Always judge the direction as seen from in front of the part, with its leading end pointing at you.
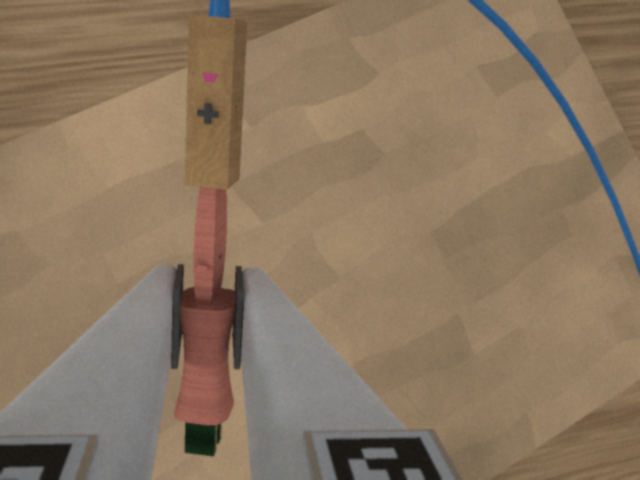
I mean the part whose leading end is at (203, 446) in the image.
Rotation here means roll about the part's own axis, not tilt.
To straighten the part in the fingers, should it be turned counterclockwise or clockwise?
clockwise
